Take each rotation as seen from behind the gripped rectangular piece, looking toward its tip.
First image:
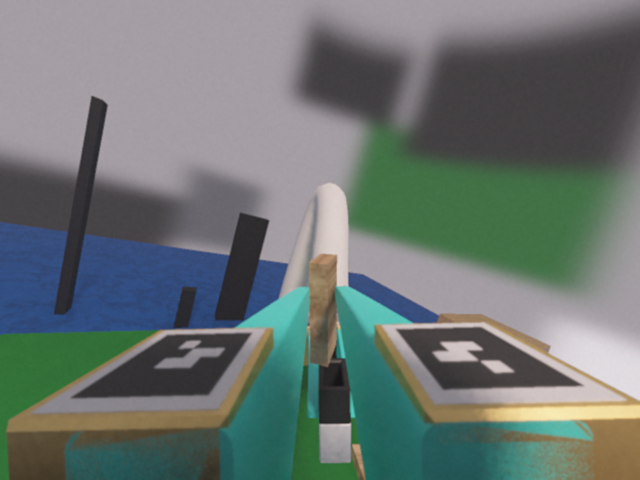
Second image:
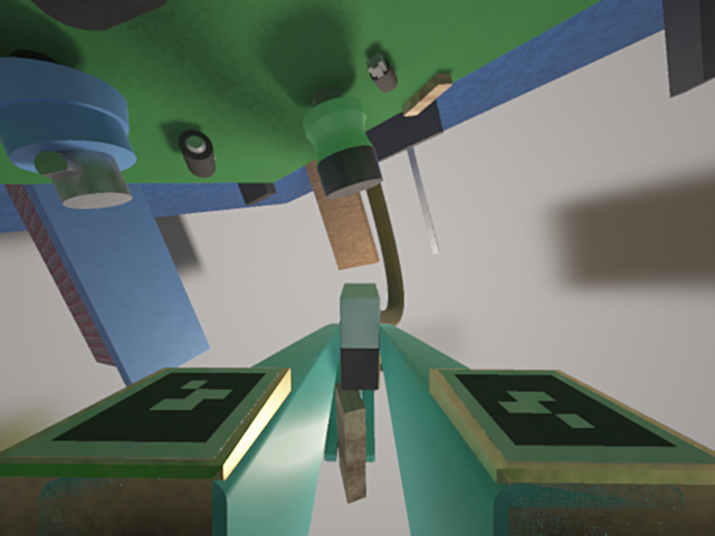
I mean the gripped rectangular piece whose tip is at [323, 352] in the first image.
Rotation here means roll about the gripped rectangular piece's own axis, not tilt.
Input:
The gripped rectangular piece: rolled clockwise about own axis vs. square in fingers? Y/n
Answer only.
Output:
Yes
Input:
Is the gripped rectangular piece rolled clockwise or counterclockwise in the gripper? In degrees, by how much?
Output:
Clockwise, 17.3°
